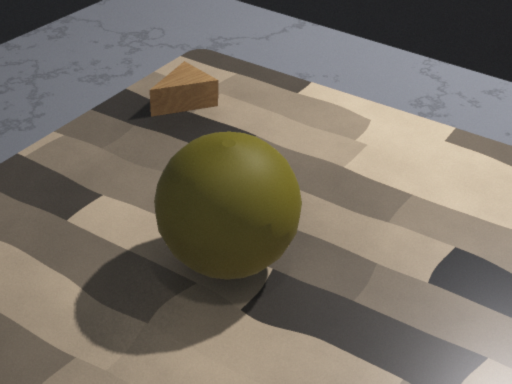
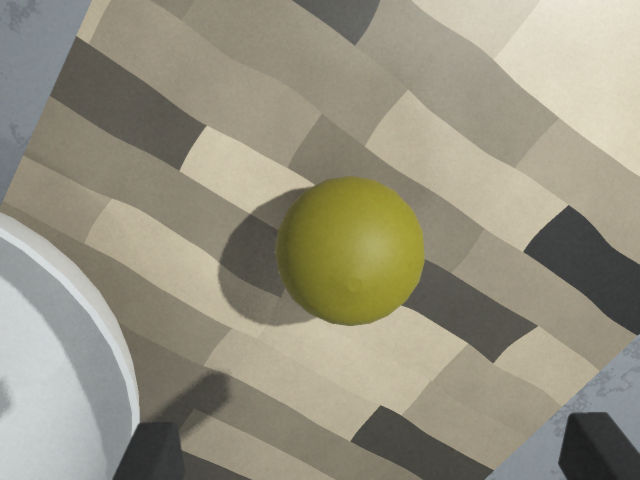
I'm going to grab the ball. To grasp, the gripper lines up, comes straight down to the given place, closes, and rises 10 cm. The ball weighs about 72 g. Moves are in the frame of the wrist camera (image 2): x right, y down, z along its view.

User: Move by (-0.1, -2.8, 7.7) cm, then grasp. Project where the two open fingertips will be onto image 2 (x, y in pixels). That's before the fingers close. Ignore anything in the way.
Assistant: (239, 282) and (455, 277)

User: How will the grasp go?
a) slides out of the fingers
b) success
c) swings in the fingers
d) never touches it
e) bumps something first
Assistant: a

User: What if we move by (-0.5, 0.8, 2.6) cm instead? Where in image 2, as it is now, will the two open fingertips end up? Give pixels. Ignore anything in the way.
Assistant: (192, 437) and (495, 430)
